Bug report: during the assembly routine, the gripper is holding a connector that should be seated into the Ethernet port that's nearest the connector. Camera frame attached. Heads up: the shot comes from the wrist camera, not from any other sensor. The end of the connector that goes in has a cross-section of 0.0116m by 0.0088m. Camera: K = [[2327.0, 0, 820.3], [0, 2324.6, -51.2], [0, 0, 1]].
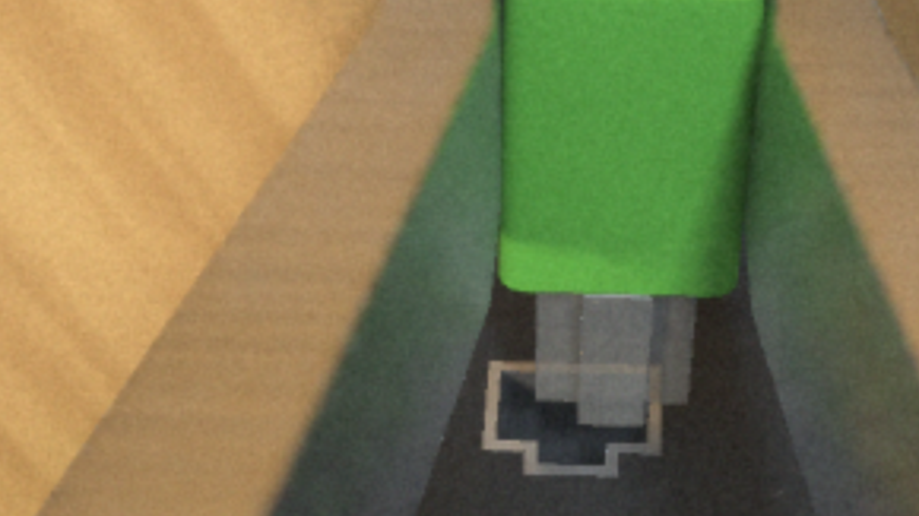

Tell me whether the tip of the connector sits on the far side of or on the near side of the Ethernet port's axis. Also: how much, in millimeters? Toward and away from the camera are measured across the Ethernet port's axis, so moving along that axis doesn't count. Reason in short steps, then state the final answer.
Tip at (612, 370), Ethernet port at (573, 407)
Gap along the axis ≈ 5.6 mm
Pushed straight in, it lands at (609, 416)
Its miss has a component of 8.1 px to the near side
Scale that way ≈ 10.08 px/mm
Offset = 8.1 / 10.08 = 0.8 mm
Answer: 0.8 mm to the near side
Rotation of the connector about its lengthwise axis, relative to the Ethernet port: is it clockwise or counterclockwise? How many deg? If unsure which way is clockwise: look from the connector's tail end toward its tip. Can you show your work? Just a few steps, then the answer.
Across its tip, its midline runs from (536, 368) to (686, 372)
Matched to the Ethernet port, that would run from (536, 368) to (686, 372)
So it's rolled about 0°
Answer: 0 deg
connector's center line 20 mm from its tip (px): (622, 191)
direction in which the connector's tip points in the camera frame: [-0.10, 0.76, 0.64]
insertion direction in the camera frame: [-0.10, 0.76, 0.64]
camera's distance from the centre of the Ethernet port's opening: 18.9 cm
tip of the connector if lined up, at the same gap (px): (575, 361)
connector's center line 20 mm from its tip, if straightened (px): (622, 191)
